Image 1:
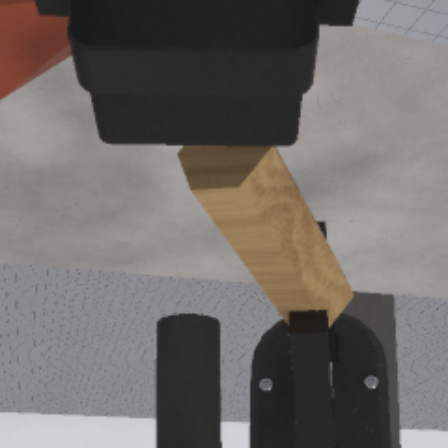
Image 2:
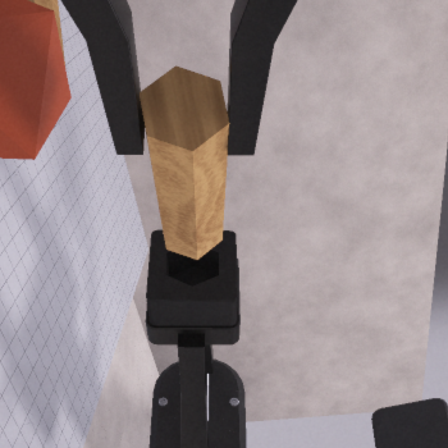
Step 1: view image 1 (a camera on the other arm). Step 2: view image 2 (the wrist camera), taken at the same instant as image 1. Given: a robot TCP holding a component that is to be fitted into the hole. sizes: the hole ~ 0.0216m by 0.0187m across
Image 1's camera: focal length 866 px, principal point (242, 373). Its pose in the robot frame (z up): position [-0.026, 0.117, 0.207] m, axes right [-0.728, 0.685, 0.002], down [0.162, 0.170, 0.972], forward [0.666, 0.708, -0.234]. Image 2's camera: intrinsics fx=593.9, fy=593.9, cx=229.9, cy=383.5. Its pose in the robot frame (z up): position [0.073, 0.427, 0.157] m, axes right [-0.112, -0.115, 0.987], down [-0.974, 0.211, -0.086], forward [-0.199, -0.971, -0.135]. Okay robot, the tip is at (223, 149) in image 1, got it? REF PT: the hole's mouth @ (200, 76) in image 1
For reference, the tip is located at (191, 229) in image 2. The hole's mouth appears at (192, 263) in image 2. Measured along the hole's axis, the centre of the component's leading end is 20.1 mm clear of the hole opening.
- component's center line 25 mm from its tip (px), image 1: (266, 217)
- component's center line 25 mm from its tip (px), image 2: (189, 191)
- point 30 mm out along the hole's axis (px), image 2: (190, 196)
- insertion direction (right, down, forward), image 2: [-0.03, 0.53, 0.85]
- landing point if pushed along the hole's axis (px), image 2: (193, 272)
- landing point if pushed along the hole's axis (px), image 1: (223, 77)

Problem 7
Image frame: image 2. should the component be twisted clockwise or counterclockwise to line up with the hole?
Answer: clockwise

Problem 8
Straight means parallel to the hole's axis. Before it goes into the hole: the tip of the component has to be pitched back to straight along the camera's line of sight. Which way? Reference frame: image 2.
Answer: Toward the lens

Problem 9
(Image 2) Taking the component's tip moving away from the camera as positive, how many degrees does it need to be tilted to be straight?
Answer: -22°

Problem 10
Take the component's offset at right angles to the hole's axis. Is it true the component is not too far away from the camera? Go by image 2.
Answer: Yes
